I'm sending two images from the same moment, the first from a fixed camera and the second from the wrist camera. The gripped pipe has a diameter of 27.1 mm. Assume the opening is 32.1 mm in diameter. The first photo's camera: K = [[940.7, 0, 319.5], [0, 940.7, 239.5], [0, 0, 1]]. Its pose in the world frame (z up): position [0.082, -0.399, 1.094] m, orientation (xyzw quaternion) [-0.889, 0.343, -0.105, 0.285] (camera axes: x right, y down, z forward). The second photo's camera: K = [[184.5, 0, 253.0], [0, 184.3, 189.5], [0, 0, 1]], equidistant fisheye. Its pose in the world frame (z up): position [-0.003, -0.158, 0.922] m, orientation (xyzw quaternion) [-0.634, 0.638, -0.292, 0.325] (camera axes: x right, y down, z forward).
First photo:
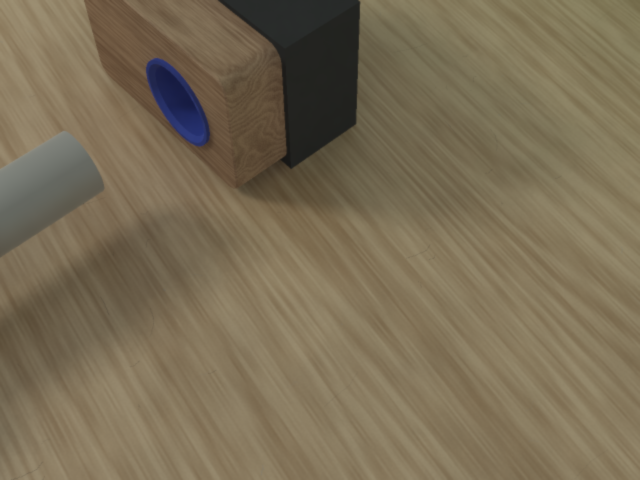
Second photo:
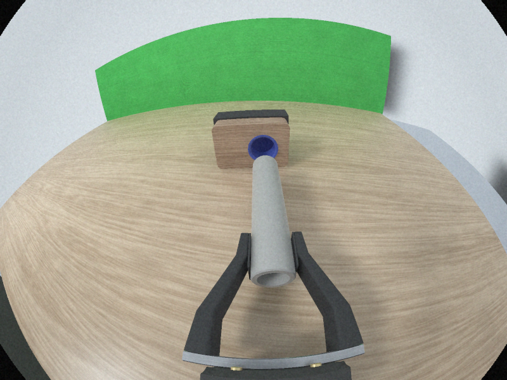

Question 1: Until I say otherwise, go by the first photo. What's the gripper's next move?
It's lined up and straight, so push it straight in.
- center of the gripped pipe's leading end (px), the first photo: (82, 161)
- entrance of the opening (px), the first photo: (175, 104)
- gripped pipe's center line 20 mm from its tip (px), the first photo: (38, 189)
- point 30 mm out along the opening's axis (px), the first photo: (114, 142)
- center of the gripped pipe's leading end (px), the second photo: (265, 166)
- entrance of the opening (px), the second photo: (263, 149)
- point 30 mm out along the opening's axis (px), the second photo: (263, 160)
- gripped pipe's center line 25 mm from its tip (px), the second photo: (266, 179)
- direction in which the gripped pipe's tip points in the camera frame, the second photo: [0.01, -0.62, 0.78]
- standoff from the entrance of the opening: 45 mm
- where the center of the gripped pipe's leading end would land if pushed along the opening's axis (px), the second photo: (263, 148)
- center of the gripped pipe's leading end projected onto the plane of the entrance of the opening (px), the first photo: (177, 103)
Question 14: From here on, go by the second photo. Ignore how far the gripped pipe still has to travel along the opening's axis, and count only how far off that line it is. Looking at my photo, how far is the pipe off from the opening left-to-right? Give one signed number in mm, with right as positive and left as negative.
+1 mm
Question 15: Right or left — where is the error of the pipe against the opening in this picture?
Right
